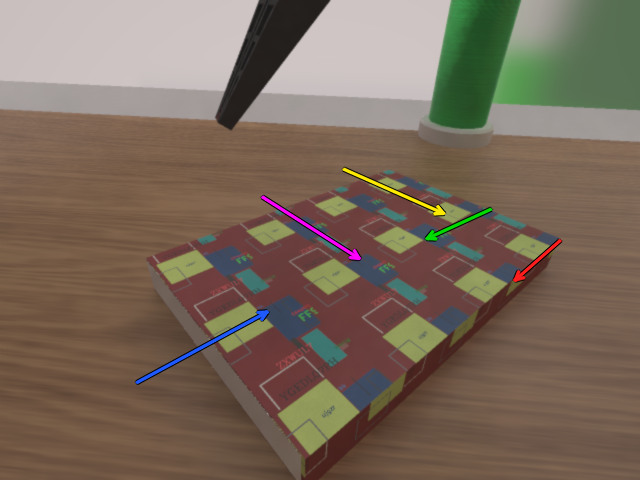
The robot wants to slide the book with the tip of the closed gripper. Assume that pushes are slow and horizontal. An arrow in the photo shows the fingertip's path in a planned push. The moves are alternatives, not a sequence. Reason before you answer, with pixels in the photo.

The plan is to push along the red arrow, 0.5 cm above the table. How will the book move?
Center of mass: (364, 262)
Path: (559, 240) to (515, 279)
Looking along the push, its line passes 6.5 cm left of the center of mass.
Pushing on the left turns it clockwise.
Answer: It slides, and turns clockwise by about 10° (seen from above).

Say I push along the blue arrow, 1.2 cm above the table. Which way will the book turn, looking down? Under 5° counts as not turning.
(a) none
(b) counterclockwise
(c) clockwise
Center of mass: (364, 262)
Path: (137, 382) to (266, 312)
Looking along the push, its line passes 0.2 cm left of the center of mass.
That leaves almost no lever to turn it.
Answer: a
